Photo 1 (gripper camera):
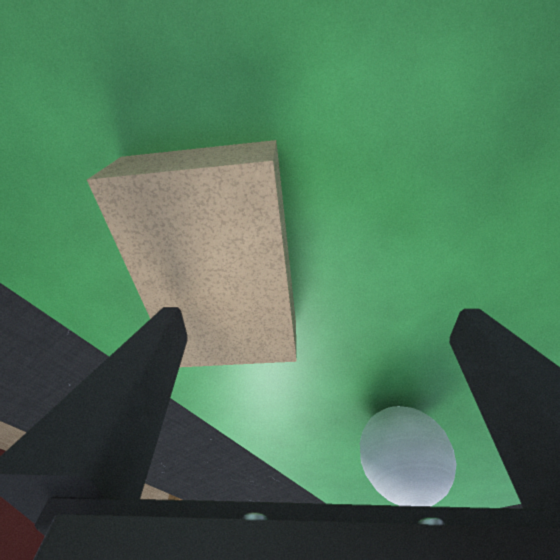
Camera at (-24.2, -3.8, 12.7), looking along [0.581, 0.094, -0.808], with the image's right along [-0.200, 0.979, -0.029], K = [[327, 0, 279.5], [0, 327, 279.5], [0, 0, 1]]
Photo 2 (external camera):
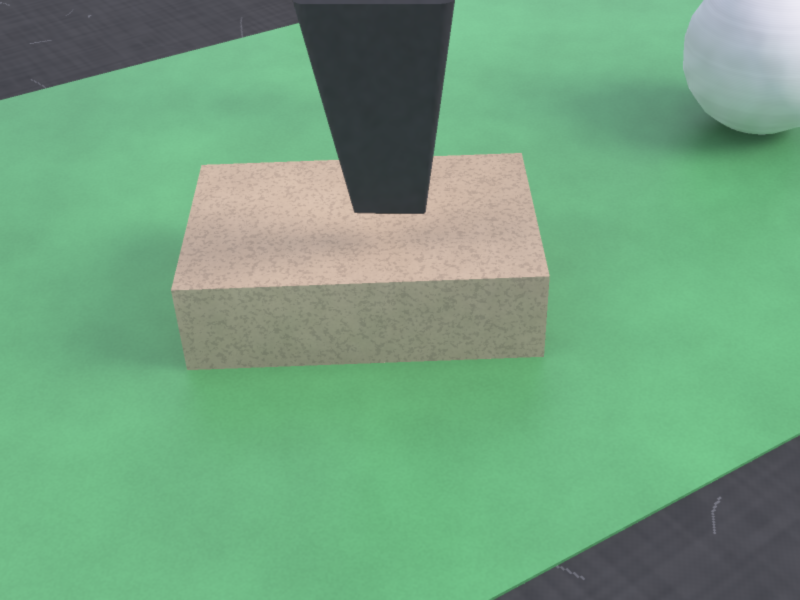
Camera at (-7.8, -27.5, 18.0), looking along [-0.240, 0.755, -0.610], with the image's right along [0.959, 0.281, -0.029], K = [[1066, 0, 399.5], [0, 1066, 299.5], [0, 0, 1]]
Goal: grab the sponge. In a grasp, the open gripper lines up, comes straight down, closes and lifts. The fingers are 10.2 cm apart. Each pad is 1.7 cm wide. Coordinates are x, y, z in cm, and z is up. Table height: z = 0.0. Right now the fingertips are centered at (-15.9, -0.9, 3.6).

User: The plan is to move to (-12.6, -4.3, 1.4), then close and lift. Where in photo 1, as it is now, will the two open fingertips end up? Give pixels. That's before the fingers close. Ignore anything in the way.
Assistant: (124, 327) and (334, 329)

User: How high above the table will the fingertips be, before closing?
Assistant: 1.4 cm

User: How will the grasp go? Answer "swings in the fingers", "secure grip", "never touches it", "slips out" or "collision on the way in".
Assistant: secure grip

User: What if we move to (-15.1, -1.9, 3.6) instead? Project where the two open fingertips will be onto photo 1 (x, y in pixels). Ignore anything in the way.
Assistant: (159, 334) and (420, 336)

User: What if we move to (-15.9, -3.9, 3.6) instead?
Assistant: (105, 310) and (379, 311)

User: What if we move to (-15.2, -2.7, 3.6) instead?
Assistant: (138, 328) and (402, 329)
